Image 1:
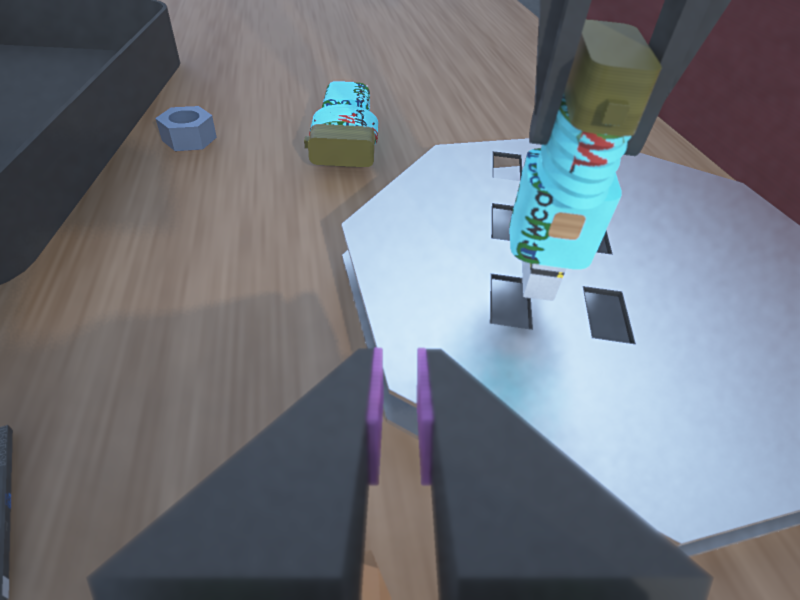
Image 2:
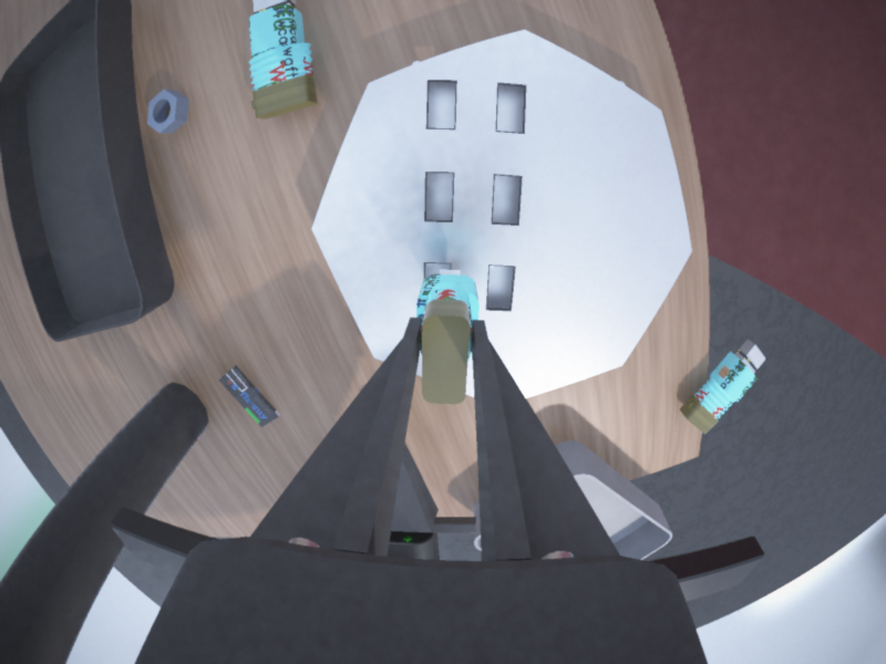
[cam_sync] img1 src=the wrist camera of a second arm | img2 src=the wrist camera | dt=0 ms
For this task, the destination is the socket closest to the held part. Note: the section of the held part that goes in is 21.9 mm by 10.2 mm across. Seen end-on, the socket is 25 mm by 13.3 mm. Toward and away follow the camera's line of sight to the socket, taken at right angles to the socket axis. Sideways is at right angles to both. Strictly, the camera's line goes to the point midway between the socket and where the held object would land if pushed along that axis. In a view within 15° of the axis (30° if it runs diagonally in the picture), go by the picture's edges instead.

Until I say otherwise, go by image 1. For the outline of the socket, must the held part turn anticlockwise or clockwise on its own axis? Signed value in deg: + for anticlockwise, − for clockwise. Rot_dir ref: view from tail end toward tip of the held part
0

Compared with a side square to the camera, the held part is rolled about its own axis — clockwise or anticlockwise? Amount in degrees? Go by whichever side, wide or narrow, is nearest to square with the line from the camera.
Anticlockwise, 15°

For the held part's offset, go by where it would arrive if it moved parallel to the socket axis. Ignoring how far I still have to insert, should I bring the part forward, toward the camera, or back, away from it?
I should bring it forward.

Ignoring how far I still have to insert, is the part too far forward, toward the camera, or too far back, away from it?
It's too far back.

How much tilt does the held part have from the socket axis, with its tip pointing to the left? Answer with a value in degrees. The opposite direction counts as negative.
0

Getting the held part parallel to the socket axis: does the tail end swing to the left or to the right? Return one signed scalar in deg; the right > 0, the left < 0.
0

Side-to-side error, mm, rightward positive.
6.2 mm
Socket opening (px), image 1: (510, 300)
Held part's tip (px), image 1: (536, 278)
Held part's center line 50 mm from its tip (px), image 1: (581, 145)
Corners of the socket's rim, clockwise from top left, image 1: (492, 274), (527, 279), (530, 327), (492, 322)
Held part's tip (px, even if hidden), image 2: (449, 289)
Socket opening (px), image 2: (437, 286)
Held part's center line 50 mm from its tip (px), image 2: (447, 329)
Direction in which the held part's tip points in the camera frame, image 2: [0.03, -0.42, 0.91]
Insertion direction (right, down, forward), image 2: [0.03, -0.42, 0.91]
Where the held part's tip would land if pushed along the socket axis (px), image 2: (449, 283)
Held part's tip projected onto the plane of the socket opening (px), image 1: (529, 299)
